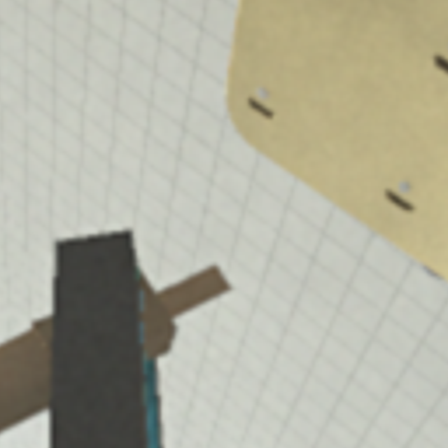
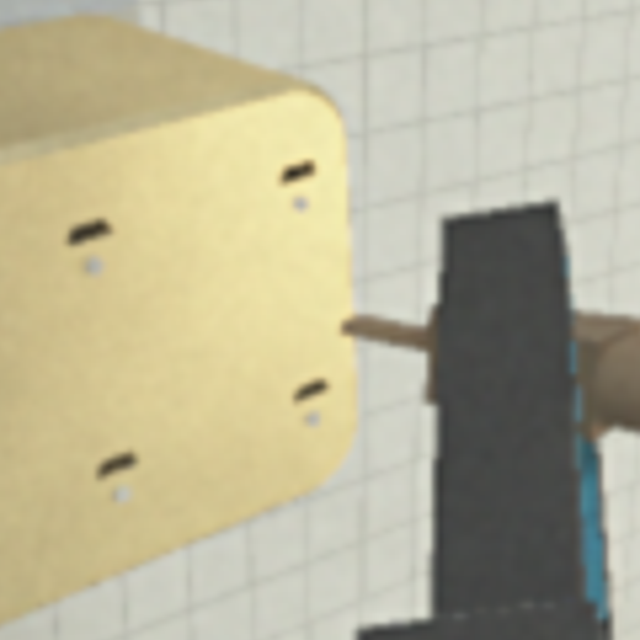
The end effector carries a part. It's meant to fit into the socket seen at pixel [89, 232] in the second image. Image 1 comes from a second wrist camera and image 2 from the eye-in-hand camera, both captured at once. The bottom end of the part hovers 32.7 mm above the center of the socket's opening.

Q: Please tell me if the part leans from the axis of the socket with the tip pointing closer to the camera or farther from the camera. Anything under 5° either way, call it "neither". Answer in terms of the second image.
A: Closer
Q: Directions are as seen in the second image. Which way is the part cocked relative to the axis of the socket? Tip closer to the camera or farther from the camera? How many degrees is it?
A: Closer, 13°
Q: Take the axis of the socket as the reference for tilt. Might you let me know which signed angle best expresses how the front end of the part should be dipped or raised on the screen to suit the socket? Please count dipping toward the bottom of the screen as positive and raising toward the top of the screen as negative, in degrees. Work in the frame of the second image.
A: -11°
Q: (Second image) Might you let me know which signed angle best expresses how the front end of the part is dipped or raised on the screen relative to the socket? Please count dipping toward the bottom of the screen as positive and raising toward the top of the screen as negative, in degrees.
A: +11°
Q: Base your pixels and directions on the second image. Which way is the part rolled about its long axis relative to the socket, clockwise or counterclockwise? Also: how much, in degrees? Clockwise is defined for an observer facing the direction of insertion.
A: Hard to tell from this view: somewhere between 16° clockwise and 12° counterclockwise. A closer look or another angle would help.
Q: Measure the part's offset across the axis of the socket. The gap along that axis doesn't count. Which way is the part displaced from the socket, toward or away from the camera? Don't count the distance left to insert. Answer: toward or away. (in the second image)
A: away
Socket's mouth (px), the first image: x=398, y=202
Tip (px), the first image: x=223, y=277
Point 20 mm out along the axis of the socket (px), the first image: x=322, y=276
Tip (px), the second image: x=351, y=323
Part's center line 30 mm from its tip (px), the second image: x=619, y=378
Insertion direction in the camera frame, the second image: [-0.69, -0.35, 0.63]
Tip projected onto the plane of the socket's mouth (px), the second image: x=167, y=238
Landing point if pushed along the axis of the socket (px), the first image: x=354, y=156
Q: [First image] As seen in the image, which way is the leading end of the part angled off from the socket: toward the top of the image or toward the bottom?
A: bottom
